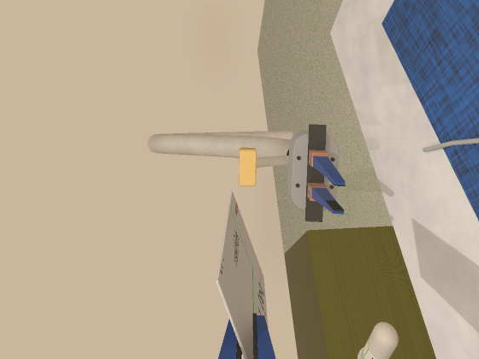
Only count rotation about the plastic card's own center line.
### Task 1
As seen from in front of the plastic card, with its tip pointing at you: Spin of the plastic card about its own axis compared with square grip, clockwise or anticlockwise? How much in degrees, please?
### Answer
19 degrees clockwise
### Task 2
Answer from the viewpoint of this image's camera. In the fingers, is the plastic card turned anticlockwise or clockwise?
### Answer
Anticlockwise
